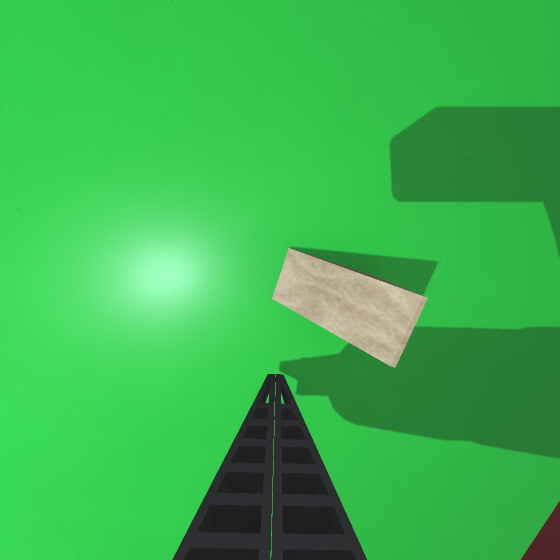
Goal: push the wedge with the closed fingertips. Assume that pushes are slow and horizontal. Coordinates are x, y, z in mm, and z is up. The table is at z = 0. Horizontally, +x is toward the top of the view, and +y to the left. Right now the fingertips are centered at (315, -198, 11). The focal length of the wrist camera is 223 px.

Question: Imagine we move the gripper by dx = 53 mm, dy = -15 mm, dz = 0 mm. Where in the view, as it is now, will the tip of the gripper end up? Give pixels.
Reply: (305, 286)

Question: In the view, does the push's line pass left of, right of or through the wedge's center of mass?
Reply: Left of it

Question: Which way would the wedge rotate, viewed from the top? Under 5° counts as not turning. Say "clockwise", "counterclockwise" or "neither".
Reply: clockwise

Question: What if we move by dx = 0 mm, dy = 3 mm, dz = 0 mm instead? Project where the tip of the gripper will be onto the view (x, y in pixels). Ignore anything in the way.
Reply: (270, 378)

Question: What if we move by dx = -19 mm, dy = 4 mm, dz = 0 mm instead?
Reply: (268, 407)
